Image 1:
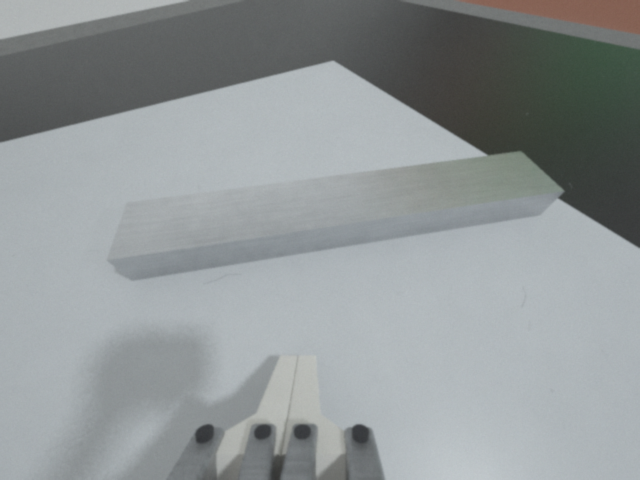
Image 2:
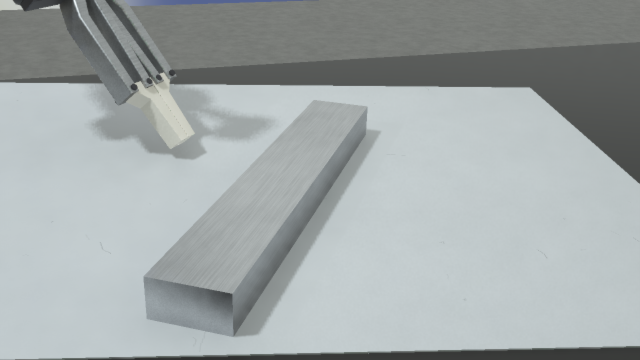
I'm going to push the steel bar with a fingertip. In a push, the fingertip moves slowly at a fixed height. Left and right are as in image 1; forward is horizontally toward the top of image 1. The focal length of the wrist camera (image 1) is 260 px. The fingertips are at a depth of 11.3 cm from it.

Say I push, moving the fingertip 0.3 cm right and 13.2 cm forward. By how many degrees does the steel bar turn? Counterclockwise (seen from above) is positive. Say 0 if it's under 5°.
-28
